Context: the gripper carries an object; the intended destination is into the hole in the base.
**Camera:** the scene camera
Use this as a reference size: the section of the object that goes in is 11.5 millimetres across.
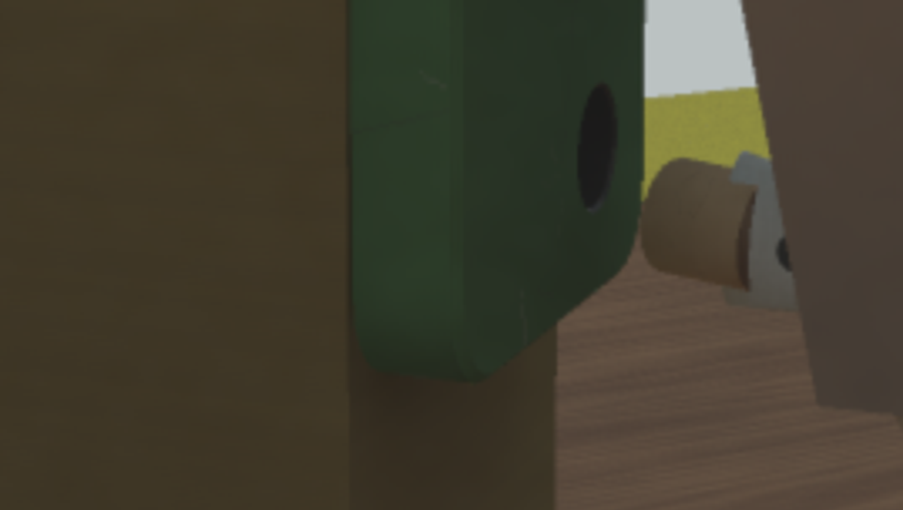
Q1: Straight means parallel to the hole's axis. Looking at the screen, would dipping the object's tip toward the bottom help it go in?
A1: Yes
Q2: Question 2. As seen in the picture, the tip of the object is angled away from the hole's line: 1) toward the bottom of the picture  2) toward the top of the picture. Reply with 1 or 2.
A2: 2
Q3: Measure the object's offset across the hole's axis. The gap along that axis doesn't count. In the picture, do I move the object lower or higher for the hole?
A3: Move it higher in the picture.
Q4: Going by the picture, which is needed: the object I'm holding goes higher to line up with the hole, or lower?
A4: higher
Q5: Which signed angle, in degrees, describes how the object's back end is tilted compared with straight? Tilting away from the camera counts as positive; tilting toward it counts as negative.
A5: -12°
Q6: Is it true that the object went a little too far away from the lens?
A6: Yes
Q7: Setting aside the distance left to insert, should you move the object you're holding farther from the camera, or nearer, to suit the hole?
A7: Nearer
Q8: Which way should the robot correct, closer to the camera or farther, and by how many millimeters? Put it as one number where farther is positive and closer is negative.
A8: -5.4 mm
